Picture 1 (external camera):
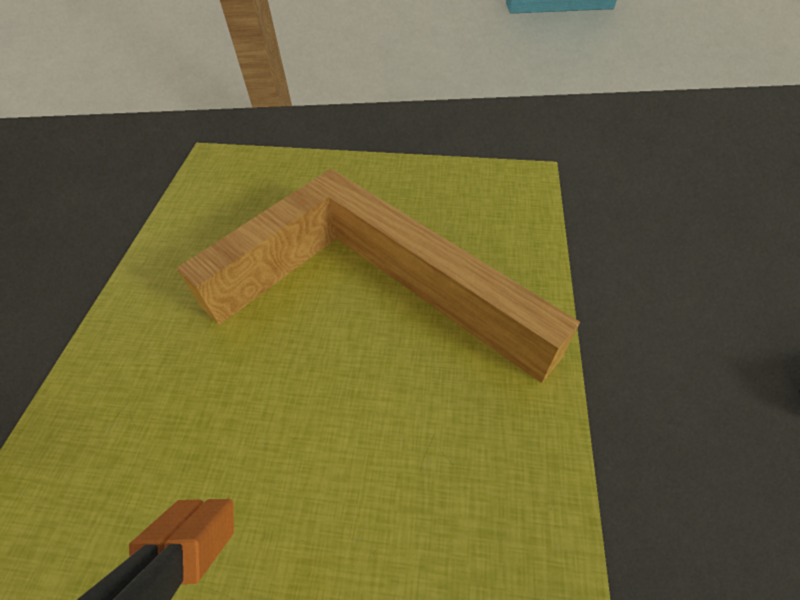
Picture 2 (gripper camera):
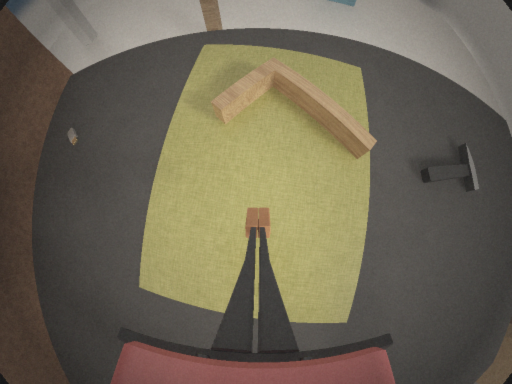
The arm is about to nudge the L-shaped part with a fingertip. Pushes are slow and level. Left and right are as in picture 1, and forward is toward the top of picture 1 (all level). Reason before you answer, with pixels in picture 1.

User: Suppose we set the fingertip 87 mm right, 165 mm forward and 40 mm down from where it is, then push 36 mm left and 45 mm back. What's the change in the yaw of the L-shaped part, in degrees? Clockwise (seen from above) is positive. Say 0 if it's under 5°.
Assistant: Center of mass: [369, 260]
Path: [455, 217] to [390, 279]
Looking along the push, its line passes 24 mm left of the center of mass.
Pushing on the left turns it clockwise.
Answer: 26
